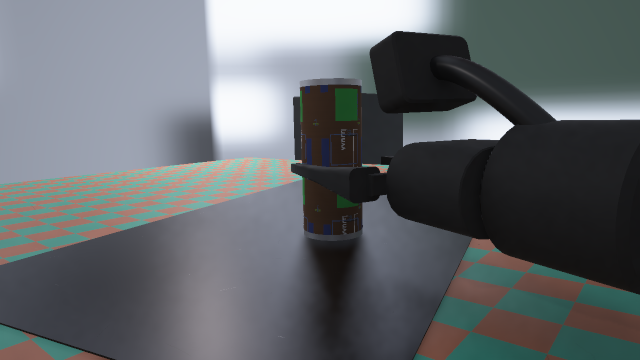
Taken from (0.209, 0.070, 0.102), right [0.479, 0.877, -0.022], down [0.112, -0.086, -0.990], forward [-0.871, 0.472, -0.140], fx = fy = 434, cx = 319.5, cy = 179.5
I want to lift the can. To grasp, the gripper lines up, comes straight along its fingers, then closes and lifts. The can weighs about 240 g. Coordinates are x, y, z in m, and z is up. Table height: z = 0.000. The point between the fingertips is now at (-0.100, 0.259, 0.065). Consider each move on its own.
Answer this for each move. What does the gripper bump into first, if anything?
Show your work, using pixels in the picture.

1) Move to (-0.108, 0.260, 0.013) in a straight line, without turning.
Path of the gripper's tip: (342, 163) to (339, 221)
Height above the table: 0.065 m to 0.013 m
After 0.031 m, the body of the gripper hits the table at (514, 308).
Answer: The table

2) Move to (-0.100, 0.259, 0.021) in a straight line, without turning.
Path of the gripper's tip: (342, 163) to (342, 214)
Height above the table: 0.065 m to 0.021 m
After 0.031 m, the body of the gripper hits the table at (521, 312).
Answer: The table
